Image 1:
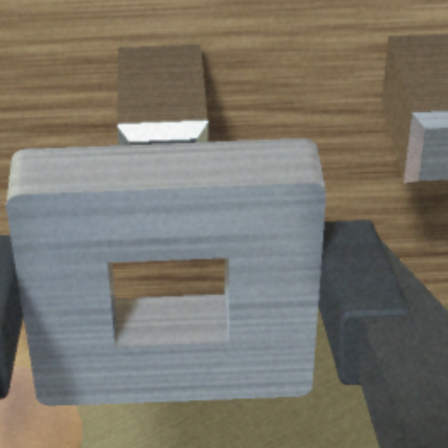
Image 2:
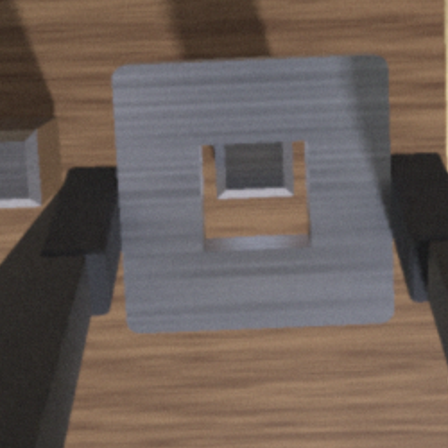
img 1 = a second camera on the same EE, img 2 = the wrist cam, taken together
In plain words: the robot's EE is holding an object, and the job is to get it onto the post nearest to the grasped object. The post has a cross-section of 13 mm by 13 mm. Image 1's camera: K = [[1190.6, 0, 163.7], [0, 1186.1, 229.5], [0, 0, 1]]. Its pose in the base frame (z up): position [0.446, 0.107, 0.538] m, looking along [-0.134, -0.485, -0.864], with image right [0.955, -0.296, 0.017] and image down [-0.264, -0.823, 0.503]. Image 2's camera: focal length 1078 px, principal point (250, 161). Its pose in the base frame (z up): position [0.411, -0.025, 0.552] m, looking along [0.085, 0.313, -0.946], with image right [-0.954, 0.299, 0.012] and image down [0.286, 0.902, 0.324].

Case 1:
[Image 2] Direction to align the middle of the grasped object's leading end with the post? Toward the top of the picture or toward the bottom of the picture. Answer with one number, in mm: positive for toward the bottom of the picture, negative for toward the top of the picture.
-1
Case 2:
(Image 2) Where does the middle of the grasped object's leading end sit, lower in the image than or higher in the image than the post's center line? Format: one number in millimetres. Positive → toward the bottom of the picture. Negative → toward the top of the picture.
1
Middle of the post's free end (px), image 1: (164, 165)
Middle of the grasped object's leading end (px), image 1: (168, 256)
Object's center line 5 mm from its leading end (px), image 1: (169, 281)
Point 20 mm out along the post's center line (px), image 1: (167, 257)
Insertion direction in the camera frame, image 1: [-0.02, -0.65, 0.76]
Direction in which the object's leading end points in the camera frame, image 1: [-0.02, -0.65, 0.76]
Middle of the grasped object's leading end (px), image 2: (254, 185)
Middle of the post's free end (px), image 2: (254, 160)
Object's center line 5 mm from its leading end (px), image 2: (255, 191)
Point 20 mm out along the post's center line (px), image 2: (255, 179)
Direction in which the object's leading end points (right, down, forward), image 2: [-0.01, -0.14, 0.99]
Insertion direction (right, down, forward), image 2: [0.00, -0.14, 0.99]
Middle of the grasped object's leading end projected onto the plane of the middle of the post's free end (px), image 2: (253, 165)
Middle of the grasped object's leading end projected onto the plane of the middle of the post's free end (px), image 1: (164, 161)
